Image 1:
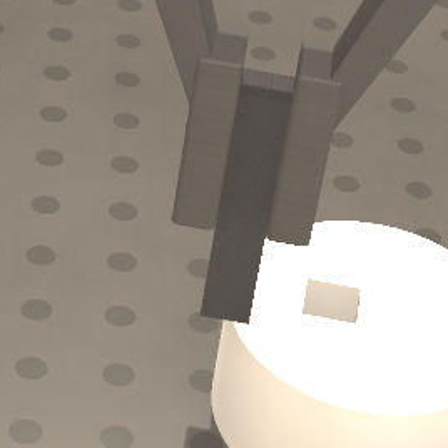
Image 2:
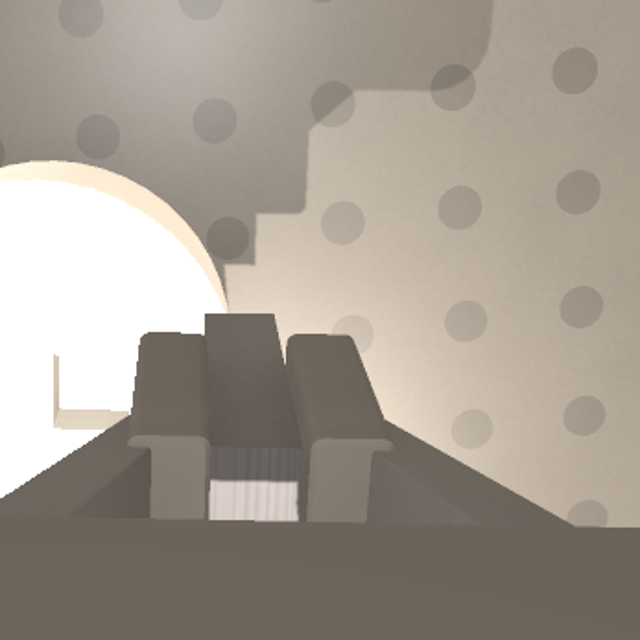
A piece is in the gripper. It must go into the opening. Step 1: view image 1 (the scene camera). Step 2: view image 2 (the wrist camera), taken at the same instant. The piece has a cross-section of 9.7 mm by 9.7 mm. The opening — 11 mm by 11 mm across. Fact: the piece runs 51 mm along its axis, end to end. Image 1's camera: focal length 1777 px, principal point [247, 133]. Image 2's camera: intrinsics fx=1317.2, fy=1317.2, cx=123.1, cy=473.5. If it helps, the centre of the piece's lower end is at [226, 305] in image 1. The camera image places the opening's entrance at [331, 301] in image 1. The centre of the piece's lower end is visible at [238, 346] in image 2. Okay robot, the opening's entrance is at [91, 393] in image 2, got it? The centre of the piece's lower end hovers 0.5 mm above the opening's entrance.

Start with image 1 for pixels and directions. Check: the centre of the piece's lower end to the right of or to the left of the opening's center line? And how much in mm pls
Left, 20.3 mm
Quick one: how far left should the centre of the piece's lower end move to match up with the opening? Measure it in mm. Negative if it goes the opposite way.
-20.3
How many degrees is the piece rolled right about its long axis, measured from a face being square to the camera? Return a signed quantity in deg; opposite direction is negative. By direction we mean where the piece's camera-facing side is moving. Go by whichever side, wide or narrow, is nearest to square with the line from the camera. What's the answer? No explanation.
0.6
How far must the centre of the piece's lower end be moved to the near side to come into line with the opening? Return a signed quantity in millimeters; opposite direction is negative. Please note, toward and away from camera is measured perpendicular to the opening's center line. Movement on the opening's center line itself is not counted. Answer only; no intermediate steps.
-8.1
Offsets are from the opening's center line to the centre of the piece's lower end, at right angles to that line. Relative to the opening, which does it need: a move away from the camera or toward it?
away
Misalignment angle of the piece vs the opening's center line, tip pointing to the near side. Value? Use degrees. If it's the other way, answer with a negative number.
4.0
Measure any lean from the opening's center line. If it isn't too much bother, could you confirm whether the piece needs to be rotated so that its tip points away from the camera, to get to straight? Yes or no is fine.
Yes
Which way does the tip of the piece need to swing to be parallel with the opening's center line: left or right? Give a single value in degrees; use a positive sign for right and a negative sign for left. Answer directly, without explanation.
0.2
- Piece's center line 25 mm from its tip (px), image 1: [245, 200]
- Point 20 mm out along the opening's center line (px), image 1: [348, 223]
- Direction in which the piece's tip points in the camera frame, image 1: [-0.15, 0.84, 0.52]
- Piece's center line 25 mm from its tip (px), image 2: [244, 407]
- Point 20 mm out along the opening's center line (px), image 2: [82, 434]
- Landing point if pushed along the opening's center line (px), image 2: [237, 345]
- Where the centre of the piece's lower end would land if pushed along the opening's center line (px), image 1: [226, 307]
